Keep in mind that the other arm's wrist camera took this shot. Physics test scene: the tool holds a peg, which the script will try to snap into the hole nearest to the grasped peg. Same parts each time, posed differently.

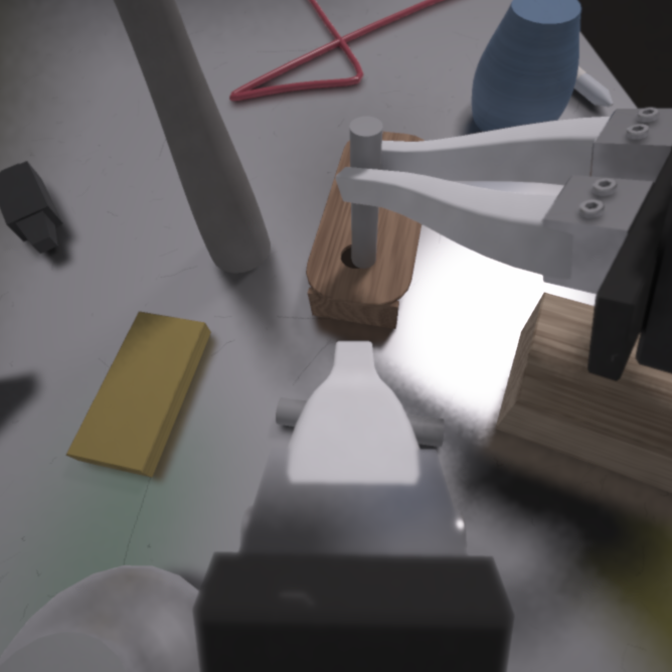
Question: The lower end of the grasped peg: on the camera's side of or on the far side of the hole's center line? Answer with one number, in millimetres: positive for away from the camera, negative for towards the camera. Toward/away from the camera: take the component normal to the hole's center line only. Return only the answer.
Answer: -2.3
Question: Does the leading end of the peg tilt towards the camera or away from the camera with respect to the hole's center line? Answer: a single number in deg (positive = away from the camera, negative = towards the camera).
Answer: -3
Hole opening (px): (356, 255)
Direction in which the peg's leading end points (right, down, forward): [0.02, 0.55, 0.83]

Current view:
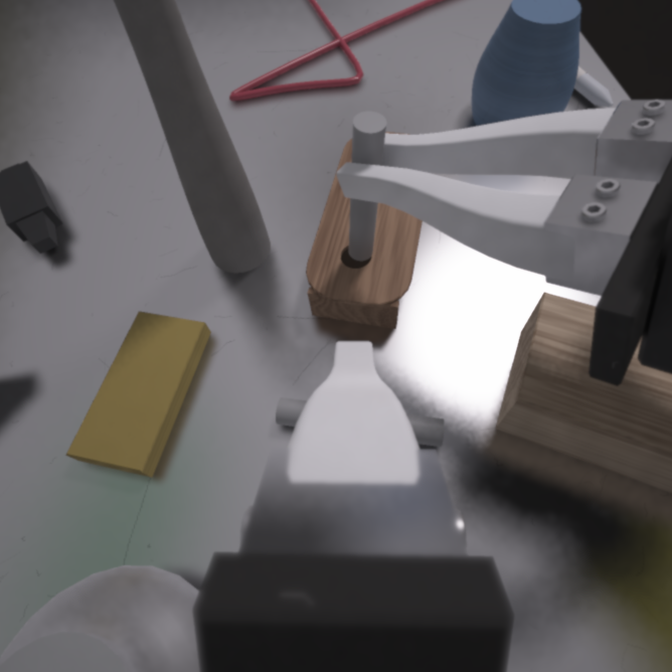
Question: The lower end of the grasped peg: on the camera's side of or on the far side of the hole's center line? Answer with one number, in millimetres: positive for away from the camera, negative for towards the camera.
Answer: 0.4
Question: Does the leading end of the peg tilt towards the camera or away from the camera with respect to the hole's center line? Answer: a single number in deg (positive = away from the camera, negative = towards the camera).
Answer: 0
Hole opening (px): (356, 255)
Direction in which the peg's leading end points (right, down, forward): [-0.01, 0.50, 0.86]

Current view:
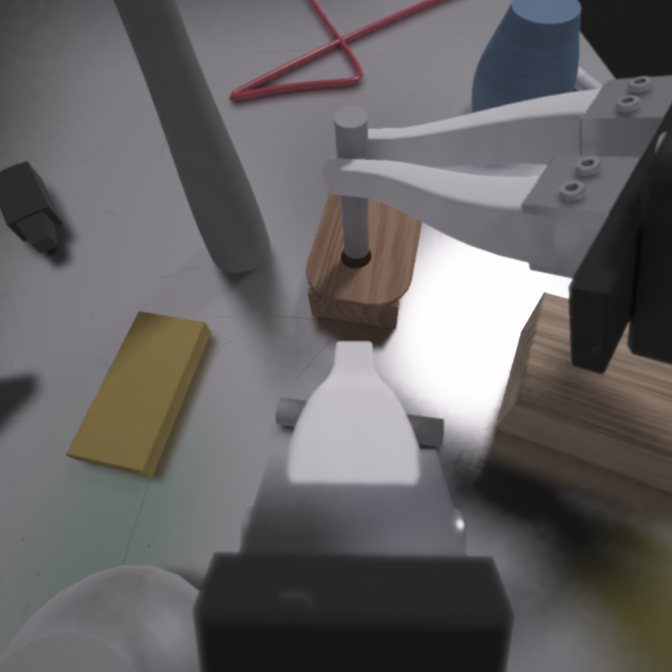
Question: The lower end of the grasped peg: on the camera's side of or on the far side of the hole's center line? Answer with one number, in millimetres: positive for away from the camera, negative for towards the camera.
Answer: -0.4
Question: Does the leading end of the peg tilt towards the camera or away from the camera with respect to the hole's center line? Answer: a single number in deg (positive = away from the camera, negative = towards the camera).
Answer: 0
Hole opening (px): (356, 255)
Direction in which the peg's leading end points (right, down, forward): [0.05, 0.50, 0.86]
